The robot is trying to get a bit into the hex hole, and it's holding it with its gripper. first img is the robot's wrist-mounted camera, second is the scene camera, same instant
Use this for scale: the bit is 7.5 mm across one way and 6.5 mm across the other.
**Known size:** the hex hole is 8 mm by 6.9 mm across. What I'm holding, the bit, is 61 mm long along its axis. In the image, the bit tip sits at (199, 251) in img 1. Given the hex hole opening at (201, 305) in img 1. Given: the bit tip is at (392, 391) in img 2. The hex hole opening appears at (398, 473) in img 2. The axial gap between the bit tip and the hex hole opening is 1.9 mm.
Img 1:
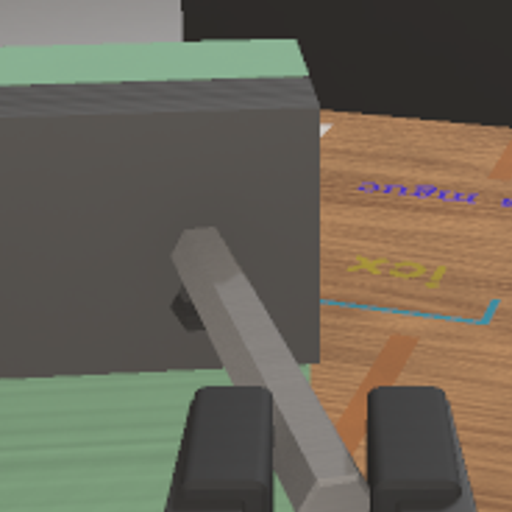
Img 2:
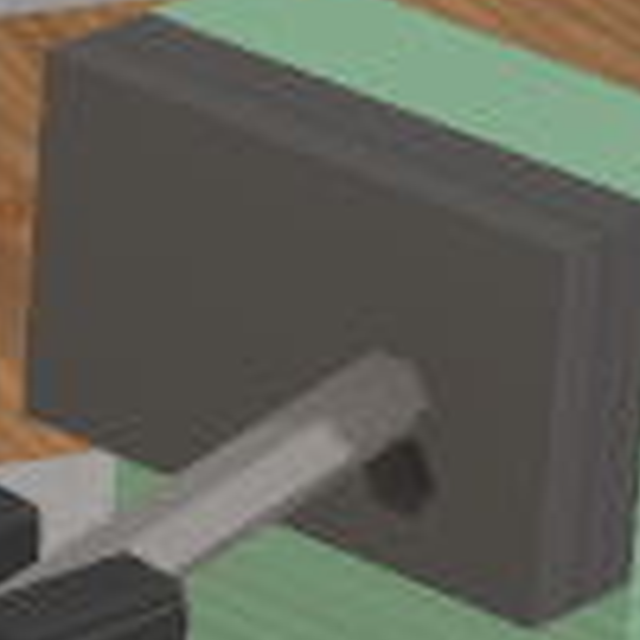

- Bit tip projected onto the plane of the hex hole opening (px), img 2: (406, 385)
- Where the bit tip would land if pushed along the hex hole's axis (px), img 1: (199, 246)
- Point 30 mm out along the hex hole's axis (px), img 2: (160, 581)
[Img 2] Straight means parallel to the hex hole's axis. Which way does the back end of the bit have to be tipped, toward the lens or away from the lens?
Away from the lens
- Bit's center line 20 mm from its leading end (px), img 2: (267, 471)
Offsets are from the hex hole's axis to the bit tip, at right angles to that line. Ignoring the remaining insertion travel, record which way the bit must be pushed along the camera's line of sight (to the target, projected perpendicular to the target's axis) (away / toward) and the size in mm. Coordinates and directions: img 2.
Away, 4.9 mm
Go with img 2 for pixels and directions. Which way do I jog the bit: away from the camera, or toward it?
away
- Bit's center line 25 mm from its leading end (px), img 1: (245, 337)
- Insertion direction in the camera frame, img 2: [0.58, -0.24, 0.78]
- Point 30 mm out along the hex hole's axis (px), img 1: (212, 421)
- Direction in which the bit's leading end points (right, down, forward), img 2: [0.44, -0.28, 0.85]
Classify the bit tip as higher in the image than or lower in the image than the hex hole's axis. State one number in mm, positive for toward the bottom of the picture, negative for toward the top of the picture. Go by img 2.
-6.4
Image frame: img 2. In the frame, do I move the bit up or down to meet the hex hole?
down
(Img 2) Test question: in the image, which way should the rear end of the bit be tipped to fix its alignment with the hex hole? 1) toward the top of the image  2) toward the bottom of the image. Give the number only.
1
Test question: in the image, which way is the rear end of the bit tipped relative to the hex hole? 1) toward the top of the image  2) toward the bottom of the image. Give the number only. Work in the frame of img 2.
2
